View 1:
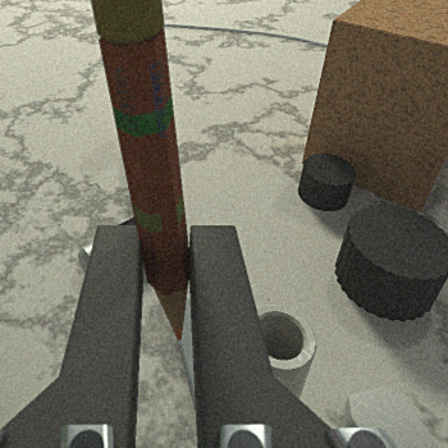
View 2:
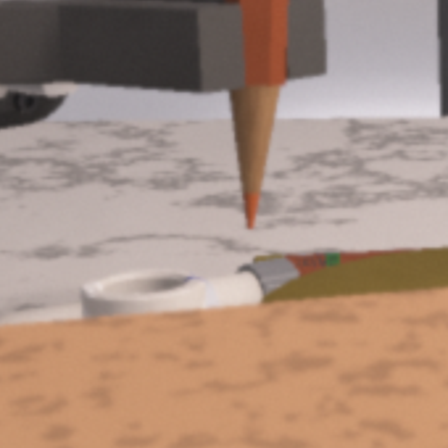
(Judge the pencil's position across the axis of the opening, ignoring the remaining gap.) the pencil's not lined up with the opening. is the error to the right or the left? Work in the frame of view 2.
to the right
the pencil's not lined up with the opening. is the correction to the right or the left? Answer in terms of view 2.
to the left
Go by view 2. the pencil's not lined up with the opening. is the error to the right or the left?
to the right
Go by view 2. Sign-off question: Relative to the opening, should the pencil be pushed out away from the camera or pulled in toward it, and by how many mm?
In toward the camera, 19.0 mm
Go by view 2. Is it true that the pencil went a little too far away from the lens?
Yes
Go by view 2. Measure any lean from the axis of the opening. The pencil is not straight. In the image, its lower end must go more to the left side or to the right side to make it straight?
right
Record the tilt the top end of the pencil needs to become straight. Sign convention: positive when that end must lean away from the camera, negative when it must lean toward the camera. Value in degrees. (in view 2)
-4°
